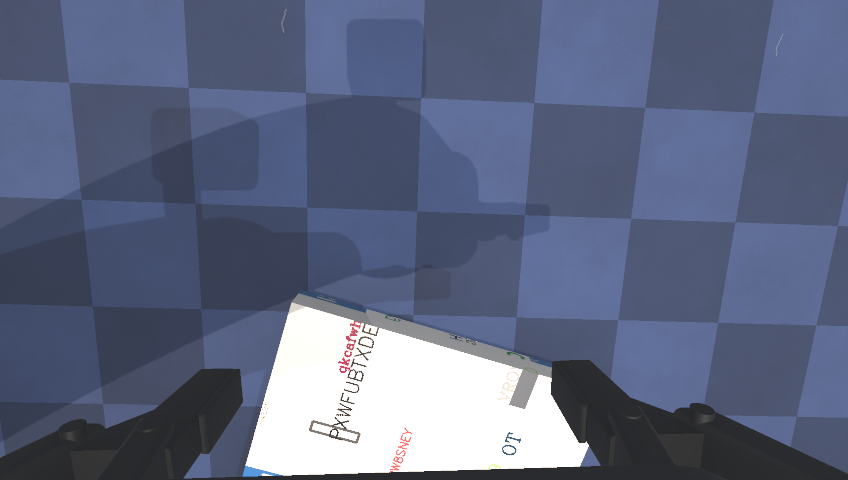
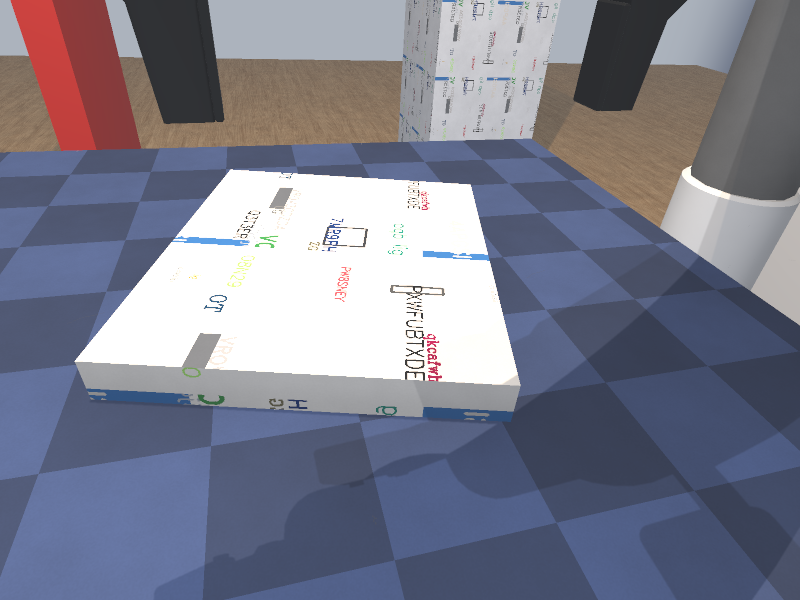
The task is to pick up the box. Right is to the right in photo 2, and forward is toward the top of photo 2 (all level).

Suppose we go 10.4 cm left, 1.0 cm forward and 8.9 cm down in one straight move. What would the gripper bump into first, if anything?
Nothing
